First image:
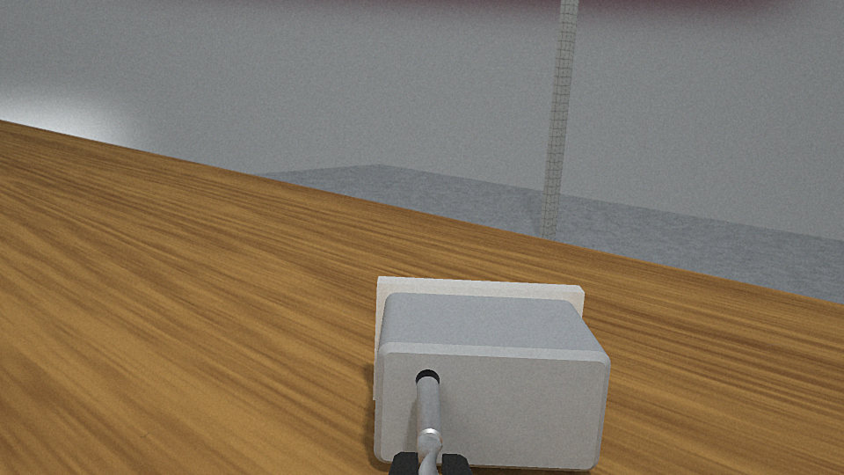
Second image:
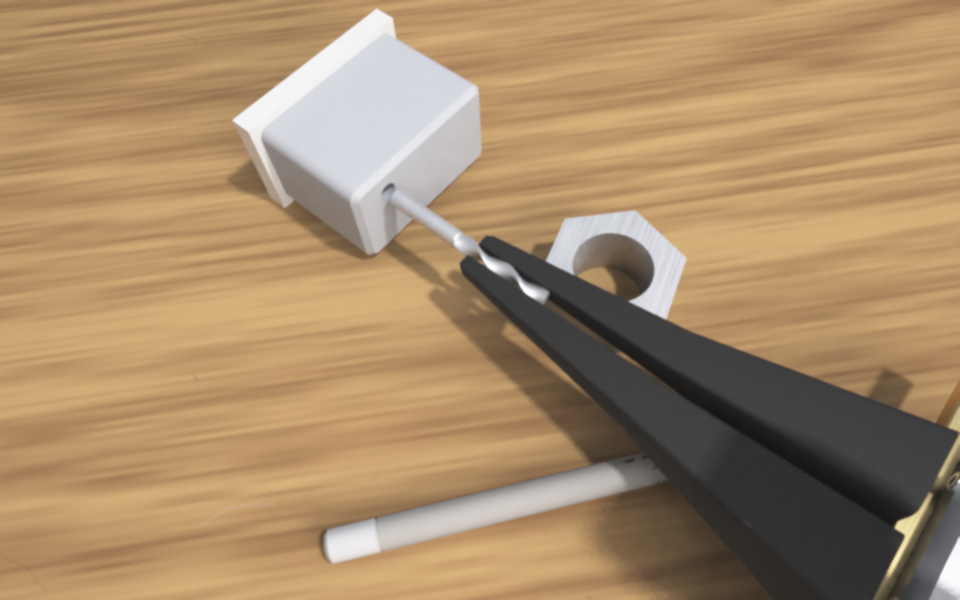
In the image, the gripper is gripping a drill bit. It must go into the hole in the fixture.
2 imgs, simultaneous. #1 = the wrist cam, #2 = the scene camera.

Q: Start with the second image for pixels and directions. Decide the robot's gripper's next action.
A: It's lined up and straight, so push it straight in.
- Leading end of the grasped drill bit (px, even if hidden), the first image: (427, 385)
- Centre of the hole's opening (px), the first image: (427, 380)
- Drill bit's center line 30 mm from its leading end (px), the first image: (429, 452)
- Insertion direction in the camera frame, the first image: [-0.01, -0.23, 0.97]
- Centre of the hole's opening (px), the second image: (387, 191)
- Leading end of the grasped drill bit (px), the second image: (394, 196)
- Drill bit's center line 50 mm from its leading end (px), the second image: (523, 285)
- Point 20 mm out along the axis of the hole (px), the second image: (436, 225)
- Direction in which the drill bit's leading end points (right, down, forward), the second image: [-0.77, -0.55, 0.33]
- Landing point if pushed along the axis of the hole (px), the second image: (387, 191)
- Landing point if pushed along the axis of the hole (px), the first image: (427, 380)
